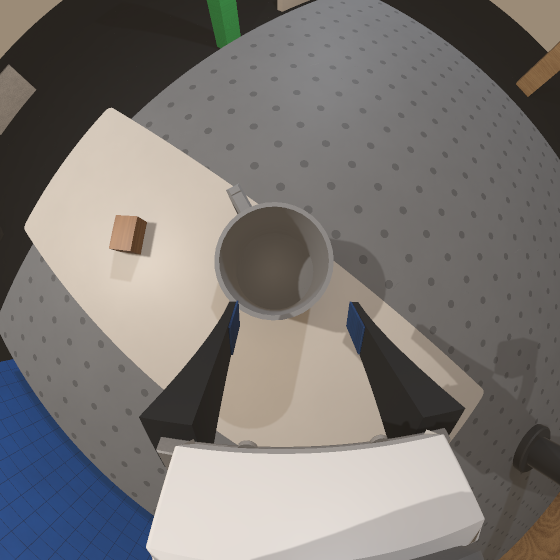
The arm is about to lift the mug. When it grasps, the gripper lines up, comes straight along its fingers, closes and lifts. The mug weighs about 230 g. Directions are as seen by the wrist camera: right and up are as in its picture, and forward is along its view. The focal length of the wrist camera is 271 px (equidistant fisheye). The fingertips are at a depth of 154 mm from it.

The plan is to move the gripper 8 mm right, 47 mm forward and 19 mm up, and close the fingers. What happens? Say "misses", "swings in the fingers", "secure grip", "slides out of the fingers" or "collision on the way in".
secure grip
